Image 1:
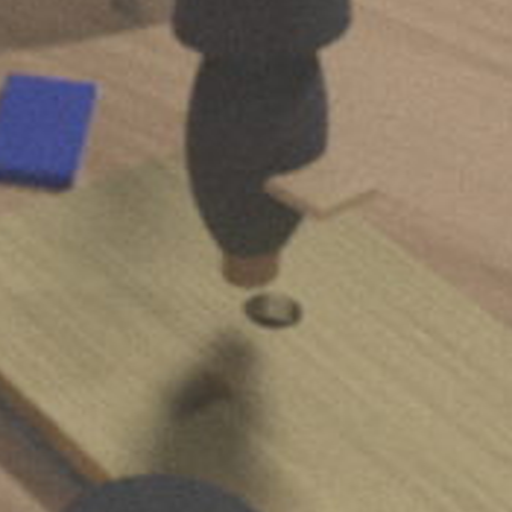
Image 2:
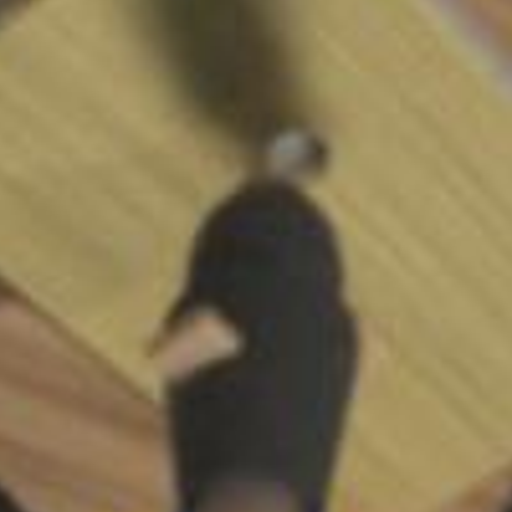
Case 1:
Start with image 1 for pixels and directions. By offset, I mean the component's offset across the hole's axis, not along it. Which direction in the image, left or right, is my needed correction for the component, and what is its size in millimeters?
Right, 4.0 mm
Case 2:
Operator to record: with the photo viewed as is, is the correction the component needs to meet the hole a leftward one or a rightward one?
Rightward
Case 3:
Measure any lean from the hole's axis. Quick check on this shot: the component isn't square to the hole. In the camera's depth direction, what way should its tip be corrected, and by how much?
Away from the camera, 3°
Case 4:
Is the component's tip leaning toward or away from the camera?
It's leaning toward the camera.
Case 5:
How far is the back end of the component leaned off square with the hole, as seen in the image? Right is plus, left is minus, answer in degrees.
-7°
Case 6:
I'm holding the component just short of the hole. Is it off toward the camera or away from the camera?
It's off toward the camera.
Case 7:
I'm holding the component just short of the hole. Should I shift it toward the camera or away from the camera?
I should shift it away from the camera.
